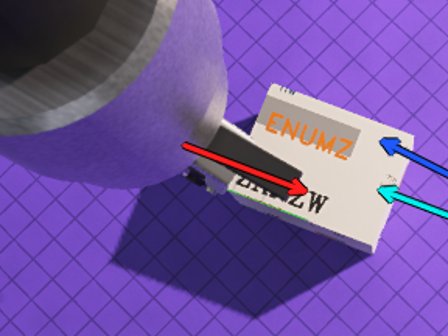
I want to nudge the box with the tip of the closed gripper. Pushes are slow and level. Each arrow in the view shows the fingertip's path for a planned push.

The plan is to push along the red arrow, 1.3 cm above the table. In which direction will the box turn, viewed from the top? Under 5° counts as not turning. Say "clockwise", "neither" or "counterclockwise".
counterclockwise
